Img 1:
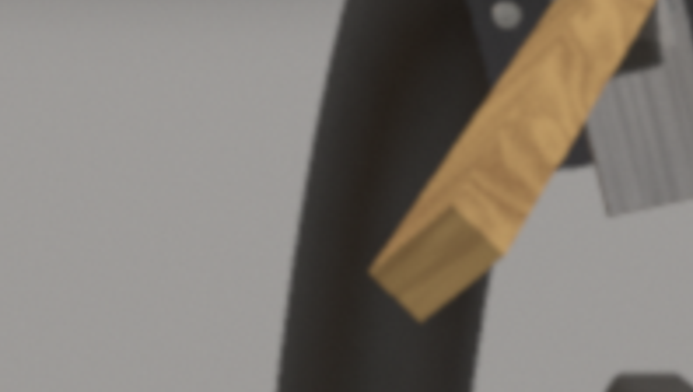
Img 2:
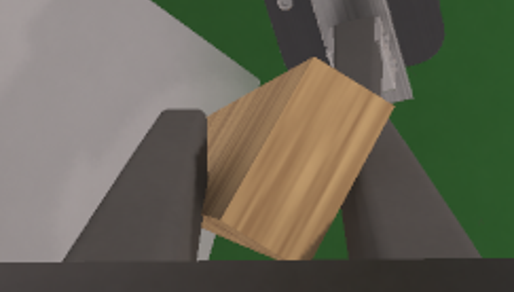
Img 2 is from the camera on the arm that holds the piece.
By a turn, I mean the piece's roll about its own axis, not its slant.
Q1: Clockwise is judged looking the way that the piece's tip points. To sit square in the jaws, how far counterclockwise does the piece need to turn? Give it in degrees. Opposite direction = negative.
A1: +31
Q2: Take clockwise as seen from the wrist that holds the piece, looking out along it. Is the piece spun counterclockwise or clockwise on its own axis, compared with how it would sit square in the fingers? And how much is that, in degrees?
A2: Clockwise, 31 deg
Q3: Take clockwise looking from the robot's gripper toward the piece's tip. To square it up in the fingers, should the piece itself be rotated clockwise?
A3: No
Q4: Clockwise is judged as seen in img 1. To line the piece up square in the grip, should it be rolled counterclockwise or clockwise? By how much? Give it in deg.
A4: Clockwise, 31 deg
